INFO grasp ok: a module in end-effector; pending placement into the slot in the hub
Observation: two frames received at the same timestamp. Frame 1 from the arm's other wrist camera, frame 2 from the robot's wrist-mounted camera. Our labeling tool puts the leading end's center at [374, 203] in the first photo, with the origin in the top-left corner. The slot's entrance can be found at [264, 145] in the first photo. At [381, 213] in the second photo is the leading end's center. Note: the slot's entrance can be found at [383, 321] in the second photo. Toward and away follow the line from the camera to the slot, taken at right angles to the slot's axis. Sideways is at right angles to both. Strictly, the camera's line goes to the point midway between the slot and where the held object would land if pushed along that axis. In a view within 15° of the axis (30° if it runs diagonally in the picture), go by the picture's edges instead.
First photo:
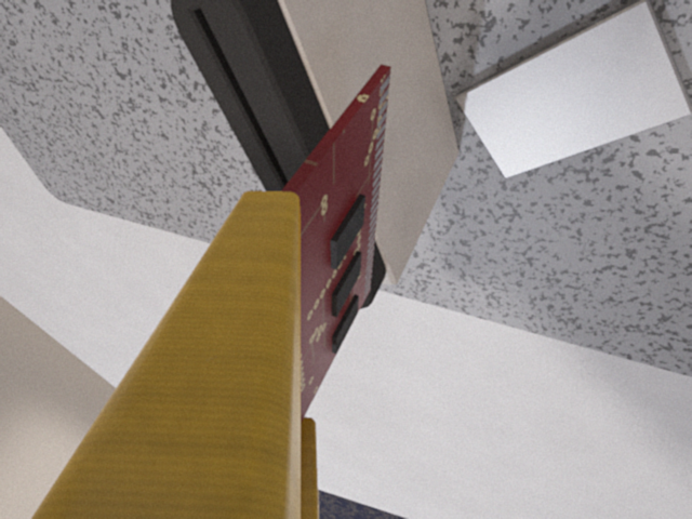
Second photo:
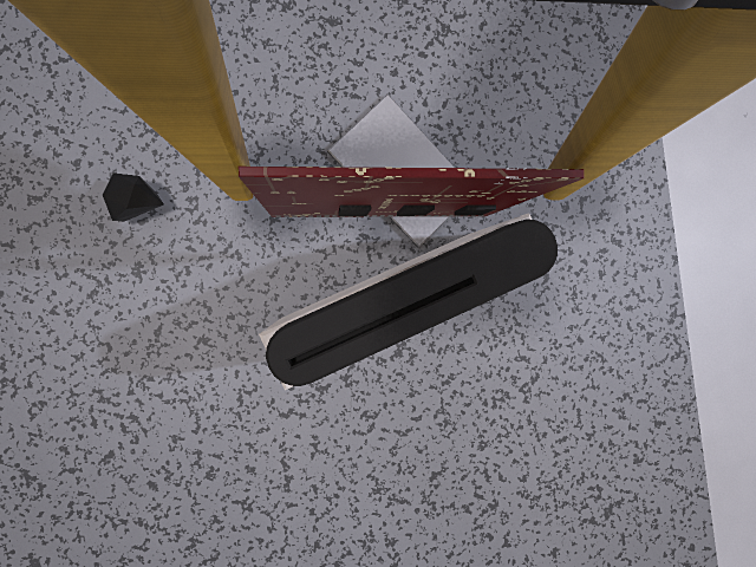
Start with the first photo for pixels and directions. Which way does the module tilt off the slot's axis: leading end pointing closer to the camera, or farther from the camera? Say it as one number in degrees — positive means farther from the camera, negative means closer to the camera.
-0.9

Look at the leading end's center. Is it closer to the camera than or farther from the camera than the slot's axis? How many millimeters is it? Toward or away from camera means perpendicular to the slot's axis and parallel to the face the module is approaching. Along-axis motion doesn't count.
Closer, 14.2 mm

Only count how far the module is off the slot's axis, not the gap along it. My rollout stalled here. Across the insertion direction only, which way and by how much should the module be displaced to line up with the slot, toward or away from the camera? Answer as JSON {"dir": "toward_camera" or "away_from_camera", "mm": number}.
{"dir": "away_from_camera", "mm": 14.2}

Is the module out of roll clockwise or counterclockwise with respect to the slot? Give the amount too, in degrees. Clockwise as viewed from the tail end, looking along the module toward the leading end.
Clockwise, 22.9°

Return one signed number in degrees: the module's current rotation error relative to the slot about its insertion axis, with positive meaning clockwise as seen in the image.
22.9
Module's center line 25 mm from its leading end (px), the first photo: [315, 303]
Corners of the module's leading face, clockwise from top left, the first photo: [381, 68], [391, 71], [370, 287], [364, 285]
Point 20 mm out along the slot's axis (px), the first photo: [211, 203]
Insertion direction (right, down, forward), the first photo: [0.42, -0.70, 0.58]
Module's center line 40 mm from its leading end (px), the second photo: [408, 184]
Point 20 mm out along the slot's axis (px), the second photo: [392, 327]
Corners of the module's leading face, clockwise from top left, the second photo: [275, 211], [482, 210], [482, 216], [275, 217]
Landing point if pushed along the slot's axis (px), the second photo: [378, 217]
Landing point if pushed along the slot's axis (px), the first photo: [388, 180]

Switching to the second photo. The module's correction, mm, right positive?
1.2 mm

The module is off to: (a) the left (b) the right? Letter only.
a
